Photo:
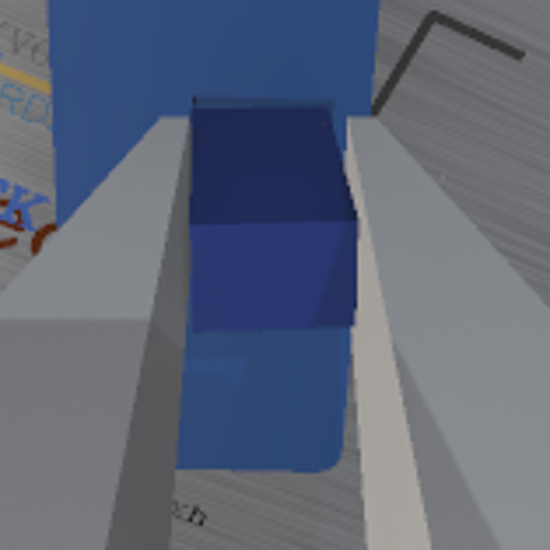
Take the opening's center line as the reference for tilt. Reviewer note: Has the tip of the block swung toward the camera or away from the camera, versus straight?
The tip has swung 7° away from the camera.
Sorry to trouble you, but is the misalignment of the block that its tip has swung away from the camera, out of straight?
Yes
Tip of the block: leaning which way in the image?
Left
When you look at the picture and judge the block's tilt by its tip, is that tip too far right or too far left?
The tip is too far left.
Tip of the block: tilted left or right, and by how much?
Left by 3°
